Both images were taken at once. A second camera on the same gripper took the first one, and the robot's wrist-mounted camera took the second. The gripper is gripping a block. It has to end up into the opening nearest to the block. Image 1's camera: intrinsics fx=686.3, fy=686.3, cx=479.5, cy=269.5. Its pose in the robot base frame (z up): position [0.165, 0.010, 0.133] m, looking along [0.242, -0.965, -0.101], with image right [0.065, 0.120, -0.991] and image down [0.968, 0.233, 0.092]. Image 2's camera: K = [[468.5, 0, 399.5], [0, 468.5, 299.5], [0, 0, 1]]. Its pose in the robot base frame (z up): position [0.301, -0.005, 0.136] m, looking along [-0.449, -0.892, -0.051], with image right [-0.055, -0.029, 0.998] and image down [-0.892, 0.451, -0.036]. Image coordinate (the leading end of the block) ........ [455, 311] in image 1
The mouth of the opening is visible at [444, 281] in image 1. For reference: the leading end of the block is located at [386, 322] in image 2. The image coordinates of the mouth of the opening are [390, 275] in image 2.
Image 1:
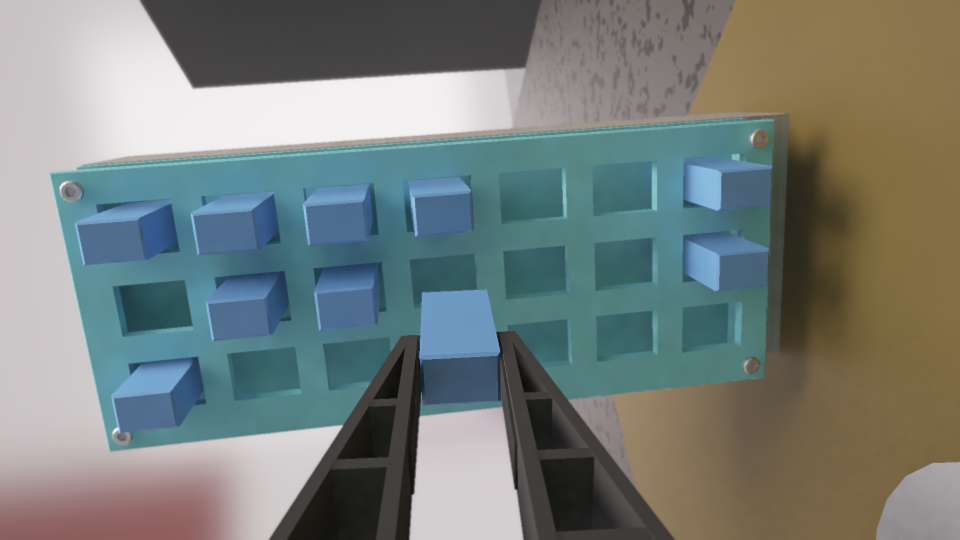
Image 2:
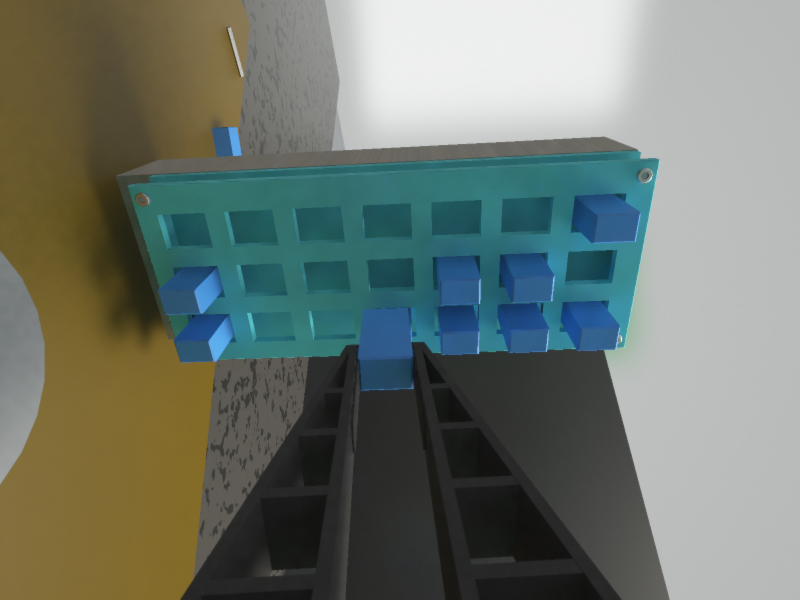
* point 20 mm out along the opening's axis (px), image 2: [388, 295]
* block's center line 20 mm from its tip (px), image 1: [458, 344]
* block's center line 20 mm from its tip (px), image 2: [386, 347]

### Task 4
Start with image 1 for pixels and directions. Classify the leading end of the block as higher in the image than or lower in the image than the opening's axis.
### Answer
higher

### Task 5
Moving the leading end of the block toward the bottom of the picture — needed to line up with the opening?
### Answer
yes
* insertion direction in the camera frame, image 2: [0.03, -0.45, 0.89]

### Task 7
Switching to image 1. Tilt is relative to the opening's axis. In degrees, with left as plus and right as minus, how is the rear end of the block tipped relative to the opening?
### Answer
+3°
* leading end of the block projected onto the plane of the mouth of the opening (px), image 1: [444, 275]

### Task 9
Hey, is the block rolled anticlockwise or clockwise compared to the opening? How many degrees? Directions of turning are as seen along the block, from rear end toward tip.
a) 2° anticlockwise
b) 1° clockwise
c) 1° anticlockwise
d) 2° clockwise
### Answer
d

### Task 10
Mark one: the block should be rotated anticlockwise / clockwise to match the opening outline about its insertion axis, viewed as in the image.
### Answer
anticlockwise
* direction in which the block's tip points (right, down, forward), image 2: [-0.03, -0.37, 0.93]

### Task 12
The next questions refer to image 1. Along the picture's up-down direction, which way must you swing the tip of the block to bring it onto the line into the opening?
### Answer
Downward
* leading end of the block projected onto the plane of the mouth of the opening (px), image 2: [390, 279]
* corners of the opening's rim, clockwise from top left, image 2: [366, 259], [413, 258], [414, 290], [369, 292]
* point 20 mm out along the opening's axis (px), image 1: [450, 299]
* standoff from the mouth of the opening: 38.0 mm

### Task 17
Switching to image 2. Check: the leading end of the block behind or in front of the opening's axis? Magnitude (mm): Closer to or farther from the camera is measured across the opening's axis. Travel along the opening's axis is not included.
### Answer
1.9 mm behind

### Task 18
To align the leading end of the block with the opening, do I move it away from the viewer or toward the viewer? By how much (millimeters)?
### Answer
1.9 mm toward

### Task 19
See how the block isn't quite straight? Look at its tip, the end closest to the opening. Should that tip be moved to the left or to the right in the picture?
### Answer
Right
